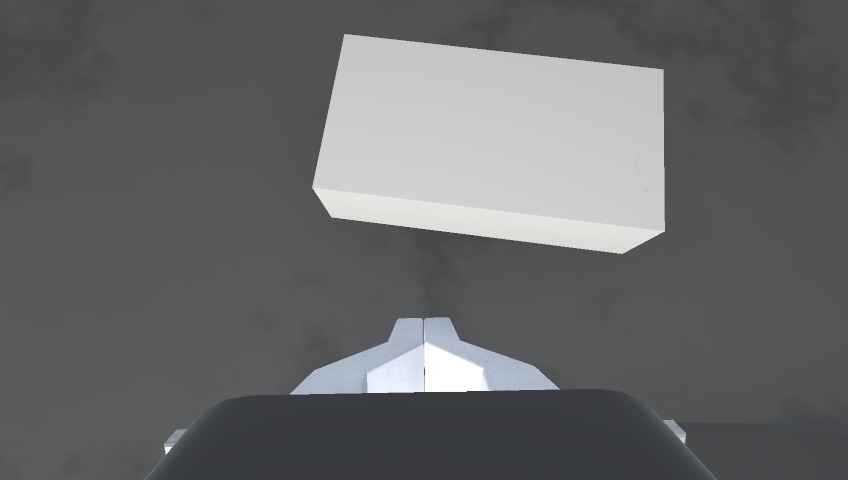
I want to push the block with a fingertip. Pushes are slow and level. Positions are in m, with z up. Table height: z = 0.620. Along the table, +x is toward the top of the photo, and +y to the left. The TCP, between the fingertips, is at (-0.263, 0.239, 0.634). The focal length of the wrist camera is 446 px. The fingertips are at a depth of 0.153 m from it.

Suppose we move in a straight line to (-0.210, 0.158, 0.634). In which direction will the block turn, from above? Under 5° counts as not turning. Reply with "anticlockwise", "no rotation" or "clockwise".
anticlockwise
